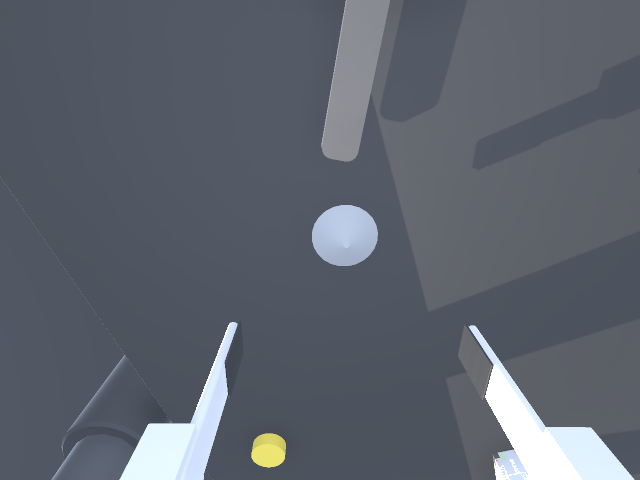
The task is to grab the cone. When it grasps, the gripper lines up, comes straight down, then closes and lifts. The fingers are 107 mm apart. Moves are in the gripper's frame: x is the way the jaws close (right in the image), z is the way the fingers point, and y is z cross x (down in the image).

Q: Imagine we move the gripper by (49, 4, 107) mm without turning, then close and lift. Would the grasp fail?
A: Yes

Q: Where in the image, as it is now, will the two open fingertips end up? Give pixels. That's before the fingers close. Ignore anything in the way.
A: (333, 254) and (469, 256)

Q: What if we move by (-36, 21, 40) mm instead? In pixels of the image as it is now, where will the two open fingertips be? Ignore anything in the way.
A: (199, 322) and (373, 325)

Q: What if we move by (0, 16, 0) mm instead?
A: (244, 363) and (455, 365)

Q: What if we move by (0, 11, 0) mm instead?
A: (243, 355) and (457, 357)

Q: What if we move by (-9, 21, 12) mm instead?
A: (233, 355) and (430, 357)
